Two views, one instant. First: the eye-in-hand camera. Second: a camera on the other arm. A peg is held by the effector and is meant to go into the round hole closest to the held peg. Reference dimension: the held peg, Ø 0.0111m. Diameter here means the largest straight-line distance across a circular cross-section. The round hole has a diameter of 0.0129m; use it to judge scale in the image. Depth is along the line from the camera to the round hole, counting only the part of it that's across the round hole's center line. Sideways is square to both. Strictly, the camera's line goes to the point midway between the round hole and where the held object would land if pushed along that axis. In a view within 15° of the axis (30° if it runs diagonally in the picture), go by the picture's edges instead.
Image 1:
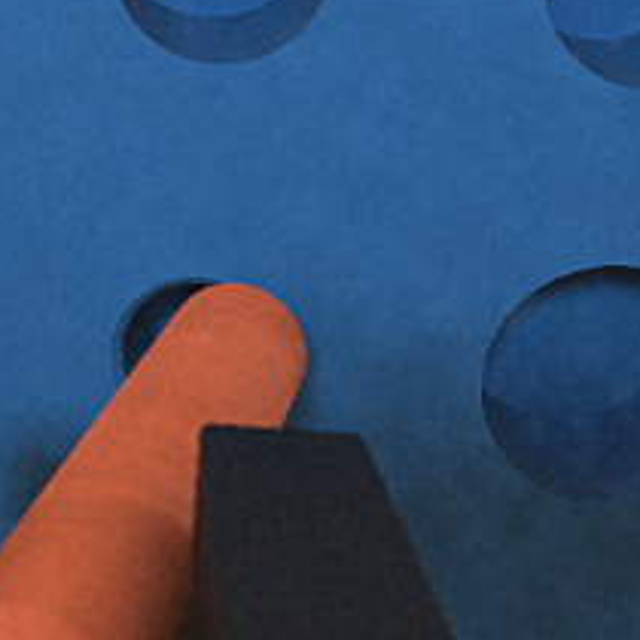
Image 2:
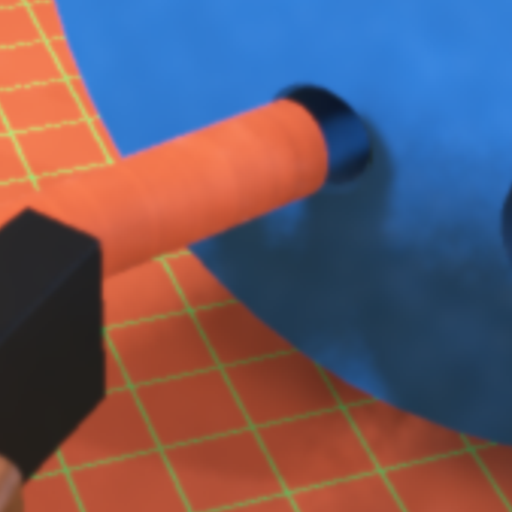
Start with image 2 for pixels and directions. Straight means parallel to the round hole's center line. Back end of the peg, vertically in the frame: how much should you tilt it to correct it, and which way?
14.6°, down
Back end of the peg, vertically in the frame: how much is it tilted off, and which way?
14.6°, up
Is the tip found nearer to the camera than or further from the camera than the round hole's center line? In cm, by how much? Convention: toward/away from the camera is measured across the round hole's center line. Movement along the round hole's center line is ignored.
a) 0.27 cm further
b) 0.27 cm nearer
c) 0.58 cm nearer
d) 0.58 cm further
c
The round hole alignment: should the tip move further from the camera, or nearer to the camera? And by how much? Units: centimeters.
0.58 cm further
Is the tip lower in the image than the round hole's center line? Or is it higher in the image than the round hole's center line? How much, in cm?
0.12 cm higher
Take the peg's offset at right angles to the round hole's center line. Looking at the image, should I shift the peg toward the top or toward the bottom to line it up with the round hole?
Shift it toward the bottom of the image.
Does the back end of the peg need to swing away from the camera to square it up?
No
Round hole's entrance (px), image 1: (195, 357)
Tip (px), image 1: (236, 351)
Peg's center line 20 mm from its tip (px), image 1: (183, 440)
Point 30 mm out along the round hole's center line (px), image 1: (212, 542)
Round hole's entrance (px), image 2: (318, 139)
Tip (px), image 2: (292, 148)
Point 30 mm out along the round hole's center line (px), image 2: (170, 266)
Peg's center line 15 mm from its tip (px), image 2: (191, 188)
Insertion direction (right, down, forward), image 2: [0.59, -0.55, 0.60]
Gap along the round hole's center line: 1.00 cm
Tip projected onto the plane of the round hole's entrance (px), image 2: (340, 108)
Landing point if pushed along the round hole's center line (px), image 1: (229, 301)
